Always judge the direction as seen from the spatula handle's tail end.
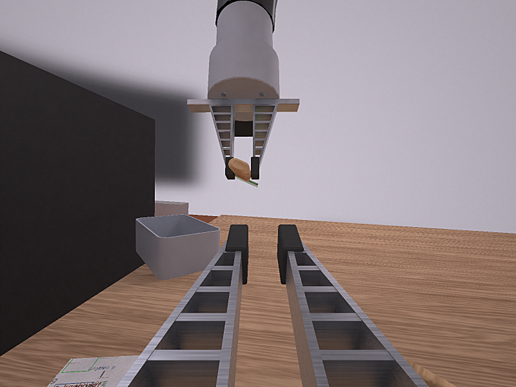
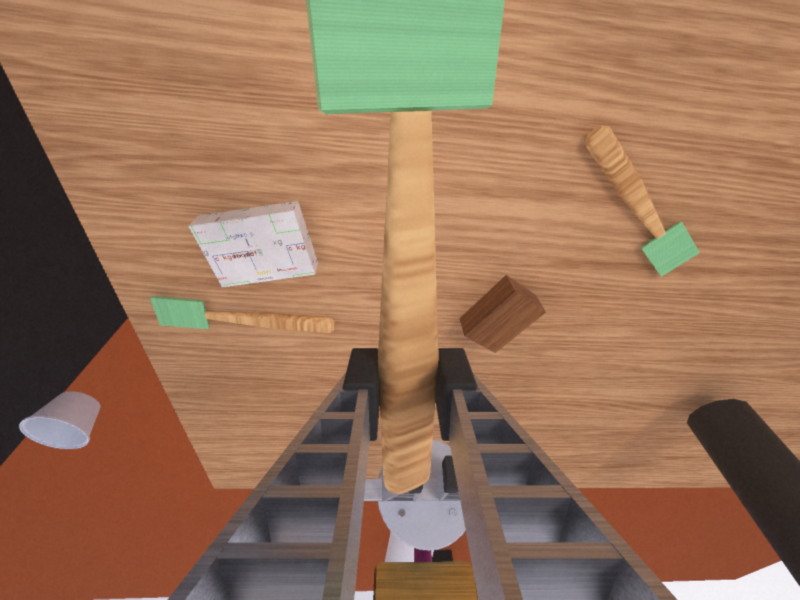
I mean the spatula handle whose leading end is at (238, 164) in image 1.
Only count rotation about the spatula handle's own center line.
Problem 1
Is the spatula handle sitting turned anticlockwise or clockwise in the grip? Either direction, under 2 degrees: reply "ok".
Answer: Anticlockwise
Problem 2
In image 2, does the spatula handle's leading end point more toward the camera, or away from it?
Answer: Away
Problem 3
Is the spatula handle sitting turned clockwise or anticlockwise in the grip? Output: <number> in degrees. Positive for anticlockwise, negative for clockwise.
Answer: 23
